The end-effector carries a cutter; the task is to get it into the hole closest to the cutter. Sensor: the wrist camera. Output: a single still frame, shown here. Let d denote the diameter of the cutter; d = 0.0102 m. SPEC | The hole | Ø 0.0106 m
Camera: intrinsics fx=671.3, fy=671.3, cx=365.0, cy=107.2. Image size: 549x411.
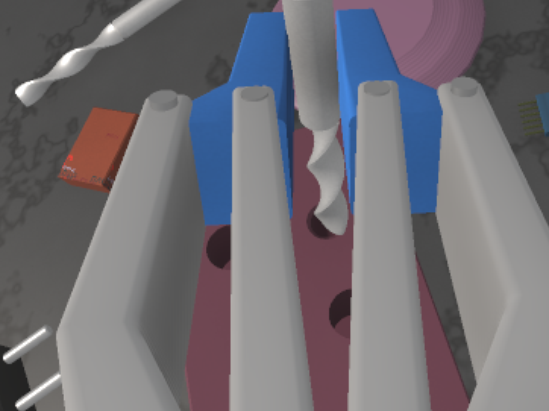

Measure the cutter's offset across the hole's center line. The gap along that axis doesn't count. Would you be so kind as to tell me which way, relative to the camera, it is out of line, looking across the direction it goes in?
Toward the camera
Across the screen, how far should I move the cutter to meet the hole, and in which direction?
2 mm to the left
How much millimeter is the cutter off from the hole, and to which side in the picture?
2 mm to the right
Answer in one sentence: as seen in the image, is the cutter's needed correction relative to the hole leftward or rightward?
Its needed correction is leftward.
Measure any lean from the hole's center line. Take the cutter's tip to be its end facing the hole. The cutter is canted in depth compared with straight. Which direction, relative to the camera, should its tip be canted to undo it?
Away from the camera
